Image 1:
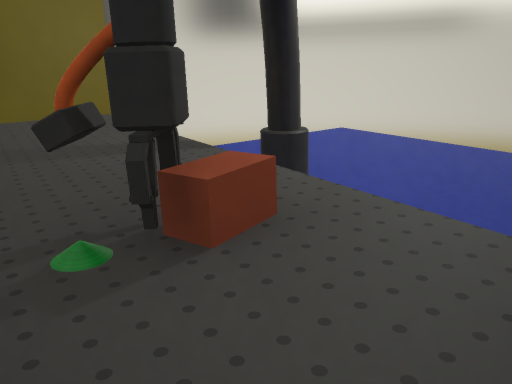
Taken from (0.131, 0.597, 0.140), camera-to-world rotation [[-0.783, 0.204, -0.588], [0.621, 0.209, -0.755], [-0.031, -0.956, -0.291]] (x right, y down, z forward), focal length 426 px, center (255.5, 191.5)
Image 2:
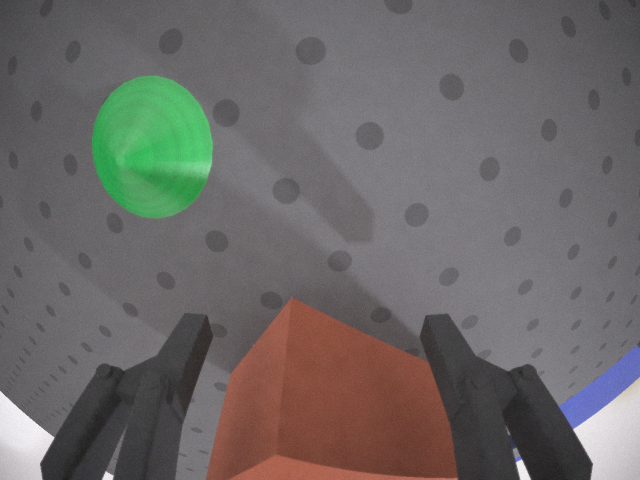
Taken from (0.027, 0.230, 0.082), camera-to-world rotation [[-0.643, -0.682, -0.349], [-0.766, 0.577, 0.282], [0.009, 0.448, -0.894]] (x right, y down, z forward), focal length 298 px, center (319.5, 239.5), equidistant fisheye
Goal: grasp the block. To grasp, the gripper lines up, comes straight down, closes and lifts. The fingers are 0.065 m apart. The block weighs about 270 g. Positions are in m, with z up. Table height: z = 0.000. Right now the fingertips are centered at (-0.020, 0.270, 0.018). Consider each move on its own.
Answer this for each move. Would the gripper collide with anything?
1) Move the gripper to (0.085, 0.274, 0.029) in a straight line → No
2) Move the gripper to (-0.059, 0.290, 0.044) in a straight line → Yes
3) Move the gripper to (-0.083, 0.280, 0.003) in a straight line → Yes
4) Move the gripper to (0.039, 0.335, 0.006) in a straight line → Yes
